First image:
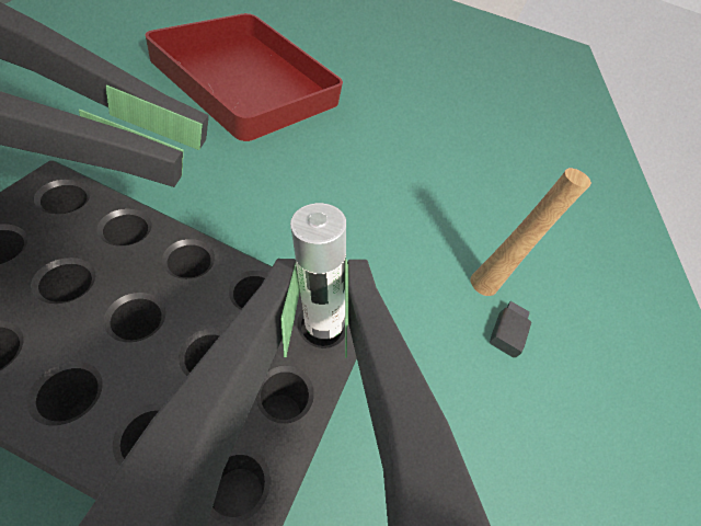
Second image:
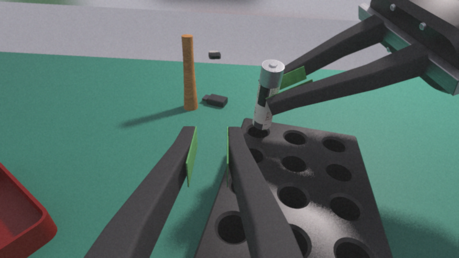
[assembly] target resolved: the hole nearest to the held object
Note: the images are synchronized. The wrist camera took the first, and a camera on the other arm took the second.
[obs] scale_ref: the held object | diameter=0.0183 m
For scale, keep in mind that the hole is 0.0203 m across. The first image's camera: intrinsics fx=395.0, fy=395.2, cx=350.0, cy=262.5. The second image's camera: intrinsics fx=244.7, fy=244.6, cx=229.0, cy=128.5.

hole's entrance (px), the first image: [322, 324]
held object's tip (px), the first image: [324, 320]
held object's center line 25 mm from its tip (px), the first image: [322, 290]
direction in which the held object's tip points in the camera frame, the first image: [-0.02, 0.61, 0.79]
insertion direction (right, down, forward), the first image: [-0.21, 0.58, 0.79]
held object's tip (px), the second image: [261, 123]
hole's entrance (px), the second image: [258, 130]
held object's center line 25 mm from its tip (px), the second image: [265, 103]
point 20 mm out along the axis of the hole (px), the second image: [260, 113]
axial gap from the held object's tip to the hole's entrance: 0.009 m
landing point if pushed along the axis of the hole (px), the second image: [260, 130]
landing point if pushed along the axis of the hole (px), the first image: [321, 329]

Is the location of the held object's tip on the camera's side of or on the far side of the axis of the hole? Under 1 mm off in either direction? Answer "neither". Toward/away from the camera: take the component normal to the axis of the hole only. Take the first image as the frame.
camera's side

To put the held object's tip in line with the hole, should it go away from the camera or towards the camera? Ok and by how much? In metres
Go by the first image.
0.003 m away

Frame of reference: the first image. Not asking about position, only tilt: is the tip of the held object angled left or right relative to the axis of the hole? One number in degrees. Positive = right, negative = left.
11

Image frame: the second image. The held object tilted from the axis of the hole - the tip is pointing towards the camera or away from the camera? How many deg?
11 deg away
